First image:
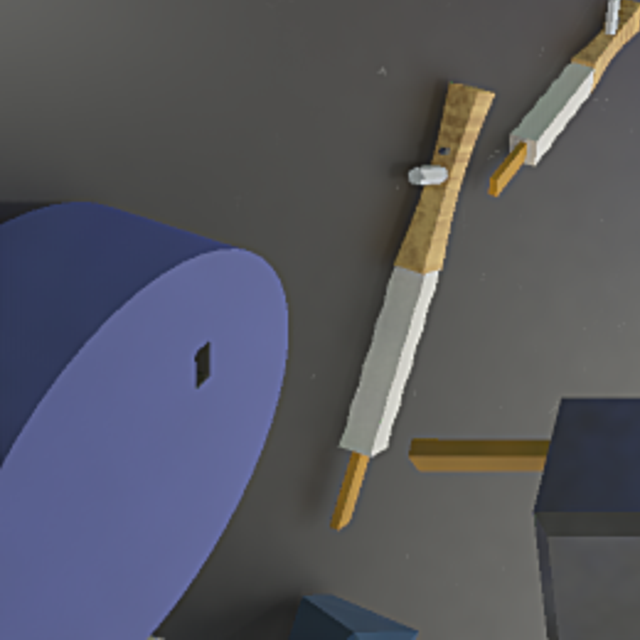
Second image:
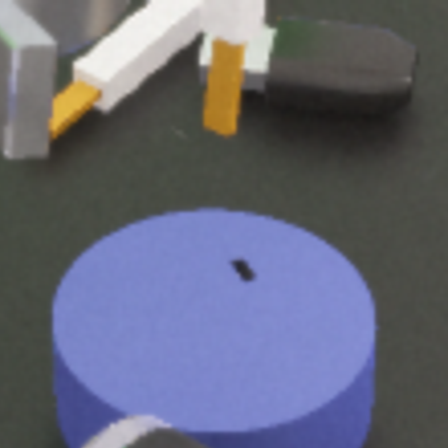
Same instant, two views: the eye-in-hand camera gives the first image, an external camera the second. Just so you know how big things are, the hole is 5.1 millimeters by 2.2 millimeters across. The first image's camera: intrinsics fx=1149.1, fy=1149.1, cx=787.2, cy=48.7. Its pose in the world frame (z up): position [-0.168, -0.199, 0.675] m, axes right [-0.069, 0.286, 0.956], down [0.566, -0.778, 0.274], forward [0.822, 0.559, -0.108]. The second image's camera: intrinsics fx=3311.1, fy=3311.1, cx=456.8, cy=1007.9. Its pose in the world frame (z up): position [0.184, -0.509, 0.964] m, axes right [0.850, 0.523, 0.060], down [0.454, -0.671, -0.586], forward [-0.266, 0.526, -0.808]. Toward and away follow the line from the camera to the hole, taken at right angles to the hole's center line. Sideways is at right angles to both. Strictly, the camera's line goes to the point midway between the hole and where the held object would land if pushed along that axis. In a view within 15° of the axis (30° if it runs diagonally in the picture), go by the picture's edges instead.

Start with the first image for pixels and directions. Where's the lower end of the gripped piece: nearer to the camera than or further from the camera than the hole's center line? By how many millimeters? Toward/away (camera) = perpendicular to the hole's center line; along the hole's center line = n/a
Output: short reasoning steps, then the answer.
The first image: tip at (414, 455), hole at (202, 365)
The second image: tip at (218, 129), hole at (243, 269)
Let g be the gap along the axis, d the offset away from the first image's camera, and s the offset downward in the first image
s ≈ 1.7 mm
In the first image it looks 23.2 mm out along the axis: 0.89 g + 0.45 d = 23.2
In the second image it looks -3.9 mm across the axis (right is positive): 0.92 d - 0.38 s = -3.9
Solving: g = 27.9 mm, d = -3.5 mm
Final answer: Nearer, 3.5 mm
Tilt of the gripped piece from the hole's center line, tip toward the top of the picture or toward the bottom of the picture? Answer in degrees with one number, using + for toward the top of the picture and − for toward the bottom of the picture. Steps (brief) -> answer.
Tip at (414, 455)
10 mm back along its center line: (509, 455)
If it were straight, that would be at (502, 484)
The difference has a component of 29.8 px toward the top of the picture
At about 10.29 px/mm, that's 29.8 / 10.29 = 2.9 mm
Its rear end leans asin(2.9 / 10) = 17° that way, so its tip points toward the bottom of the picture
Final answer: -17
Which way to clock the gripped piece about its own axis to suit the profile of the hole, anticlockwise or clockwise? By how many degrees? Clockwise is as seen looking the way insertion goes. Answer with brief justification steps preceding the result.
Across its tip, its midline runs from (413, 464) to (416, 446)
Matched to the hole, that would run from (412, 461) to (417, 448)
So it's rolled about 26° anticlockwise
Final answer: Clockwise, 26°
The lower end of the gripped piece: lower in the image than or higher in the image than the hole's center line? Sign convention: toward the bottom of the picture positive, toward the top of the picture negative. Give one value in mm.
+1.7
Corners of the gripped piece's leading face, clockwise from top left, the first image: (411, 438), (422, 453), (418, 471), (407, 456)
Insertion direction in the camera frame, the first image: [-0.96, -0.27, 0.11]
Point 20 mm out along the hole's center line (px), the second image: (244, 169)
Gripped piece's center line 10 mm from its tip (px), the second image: (226, 66)
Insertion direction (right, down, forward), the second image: [-0.06, 0.59, 0.81]
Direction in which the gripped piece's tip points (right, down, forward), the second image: [-0.16, 0.78, 0.61]
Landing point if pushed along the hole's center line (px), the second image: (218, 270)
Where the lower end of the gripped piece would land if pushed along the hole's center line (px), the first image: (180, 375)
